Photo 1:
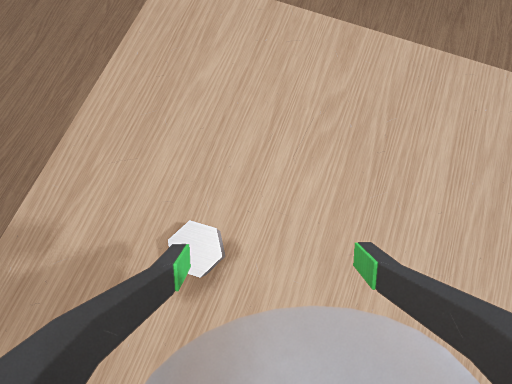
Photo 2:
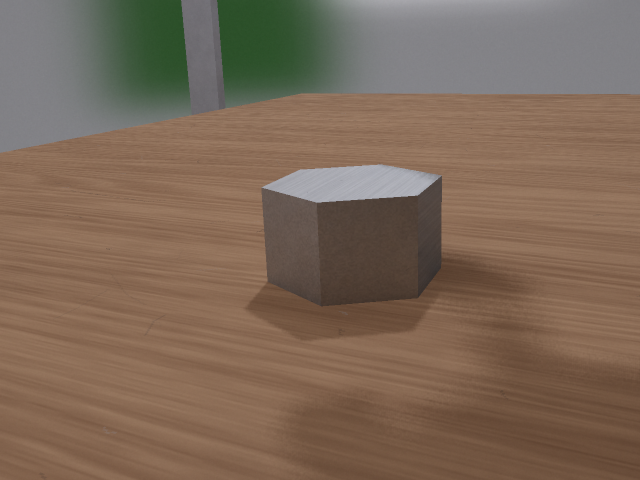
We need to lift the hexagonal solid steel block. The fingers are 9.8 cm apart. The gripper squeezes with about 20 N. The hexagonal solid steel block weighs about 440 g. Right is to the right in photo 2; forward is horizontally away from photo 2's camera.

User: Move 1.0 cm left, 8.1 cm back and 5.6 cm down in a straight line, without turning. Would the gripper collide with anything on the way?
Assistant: No
